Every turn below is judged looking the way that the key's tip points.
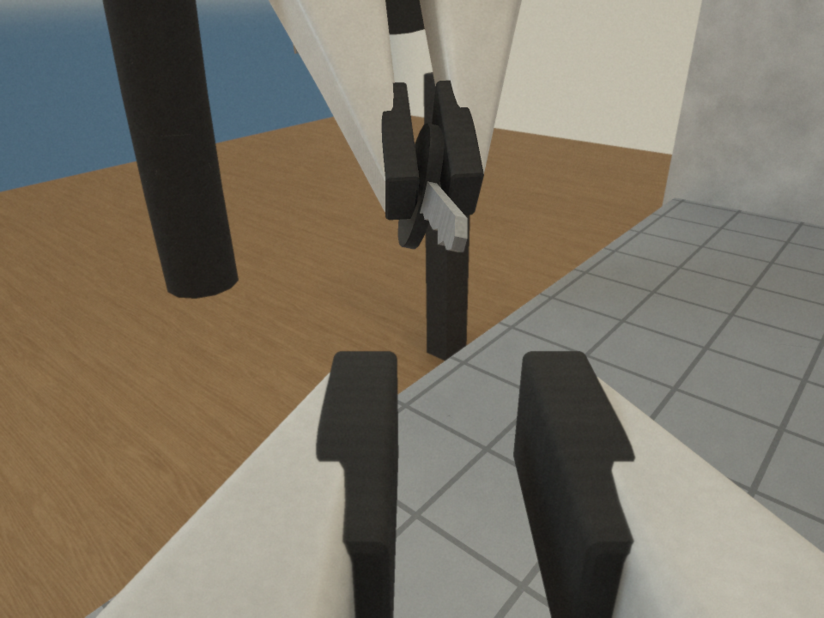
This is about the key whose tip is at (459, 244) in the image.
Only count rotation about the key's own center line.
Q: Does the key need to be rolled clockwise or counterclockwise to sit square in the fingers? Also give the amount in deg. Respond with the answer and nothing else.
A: clockwise, 15°
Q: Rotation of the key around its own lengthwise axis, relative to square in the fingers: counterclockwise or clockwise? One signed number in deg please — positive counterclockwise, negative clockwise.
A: 15
